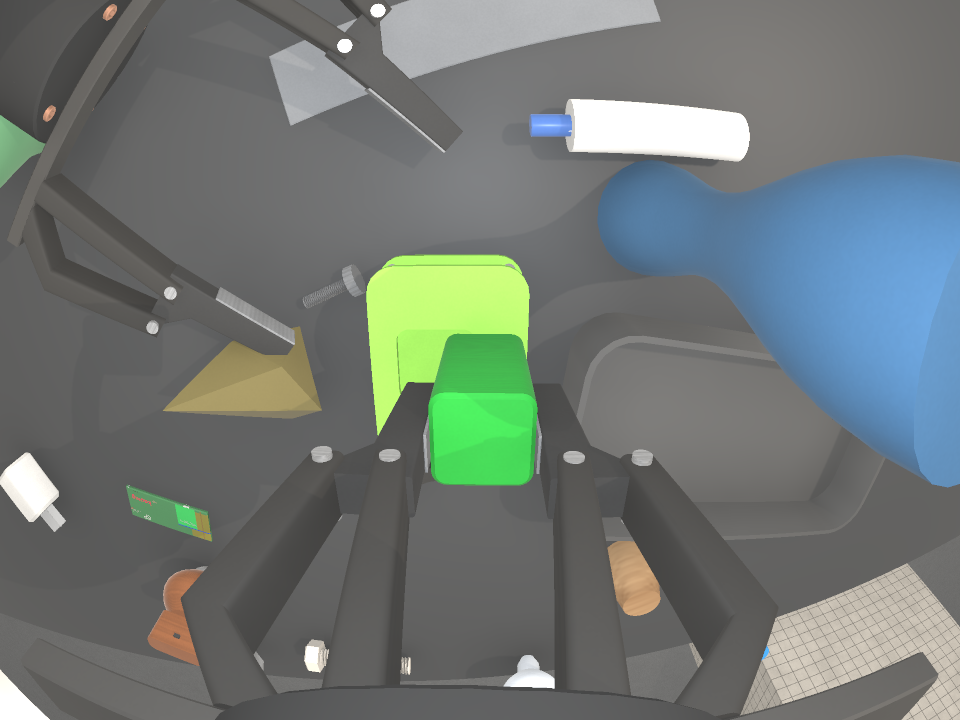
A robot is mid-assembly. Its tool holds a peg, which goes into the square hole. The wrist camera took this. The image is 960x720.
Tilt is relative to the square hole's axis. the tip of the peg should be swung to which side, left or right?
left
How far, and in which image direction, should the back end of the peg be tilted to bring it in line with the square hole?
2° to the right
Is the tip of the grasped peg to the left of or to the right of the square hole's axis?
Right
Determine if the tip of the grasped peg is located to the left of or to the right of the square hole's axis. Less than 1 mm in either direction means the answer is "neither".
Right
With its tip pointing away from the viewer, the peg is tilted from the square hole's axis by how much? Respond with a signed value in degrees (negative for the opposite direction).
2
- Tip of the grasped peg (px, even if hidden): (484, 369)
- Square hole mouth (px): (436, 366)
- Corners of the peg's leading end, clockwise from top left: (448, 335), (520, 336), (517, 401), (449, 401)
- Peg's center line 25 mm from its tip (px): (483, 398)
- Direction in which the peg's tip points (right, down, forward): [0.02, -0.33, 0.94]
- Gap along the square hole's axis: 1.0 mm
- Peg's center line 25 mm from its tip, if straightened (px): (485, 400)
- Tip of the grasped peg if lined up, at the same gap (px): (436, 367)
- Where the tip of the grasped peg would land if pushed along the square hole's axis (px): (484, 368)
